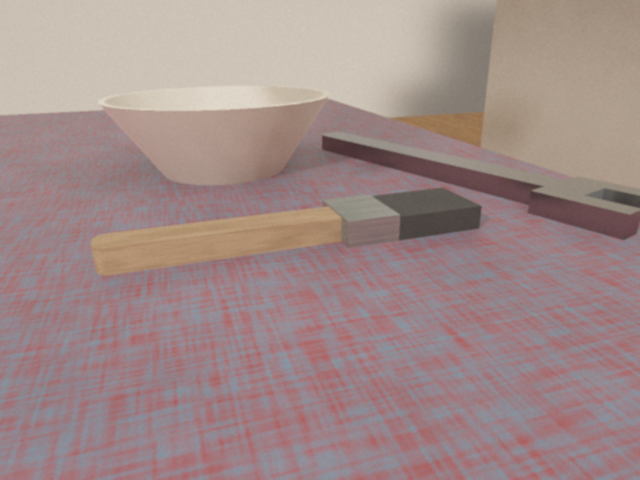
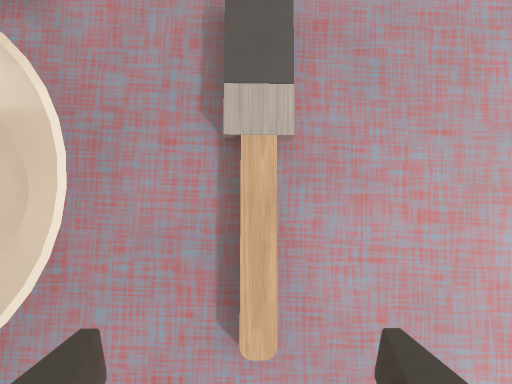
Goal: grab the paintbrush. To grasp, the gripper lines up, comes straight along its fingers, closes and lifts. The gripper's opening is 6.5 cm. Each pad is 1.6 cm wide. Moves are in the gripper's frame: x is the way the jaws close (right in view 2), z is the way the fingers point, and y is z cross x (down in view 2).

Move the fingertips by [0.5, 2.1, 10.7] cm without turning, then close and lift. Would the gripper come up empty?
No
